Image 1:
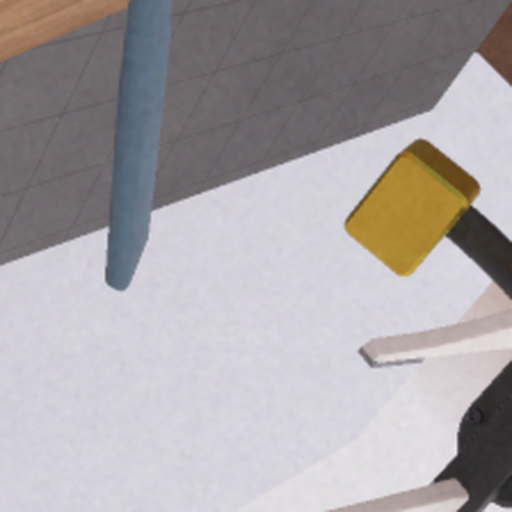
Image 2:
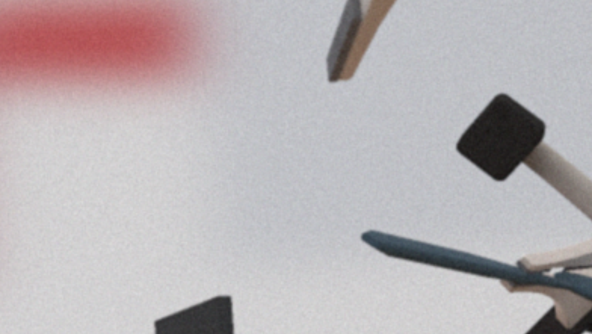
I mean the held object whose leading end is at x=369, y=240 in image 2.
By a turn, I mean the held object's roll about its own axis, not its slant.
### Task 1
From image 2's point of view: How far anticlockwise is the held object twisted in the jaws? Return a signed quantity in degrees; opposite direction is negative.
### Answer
17.3
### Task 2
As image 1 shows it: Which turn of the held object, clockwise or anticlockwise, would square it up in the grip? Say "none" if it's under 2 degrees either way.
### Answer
anticlockwise
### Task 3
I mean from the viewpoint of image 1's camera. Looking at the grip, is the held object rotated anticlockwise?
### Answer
no
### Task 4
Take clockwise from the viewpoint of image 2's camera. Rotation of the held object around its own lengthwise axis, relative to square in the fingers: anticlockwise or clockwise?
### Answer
anticlockwise
